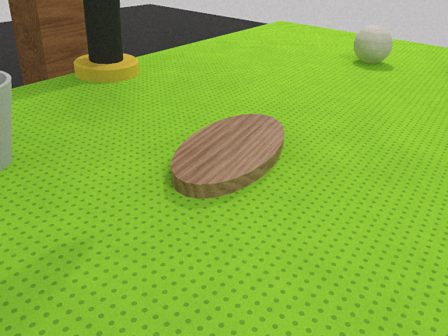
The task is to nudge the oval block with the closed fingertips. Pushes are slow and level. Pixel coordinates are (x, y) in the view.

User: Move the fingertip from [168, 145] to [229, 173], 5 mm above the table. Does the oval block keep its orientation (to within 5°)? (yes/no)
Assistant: no
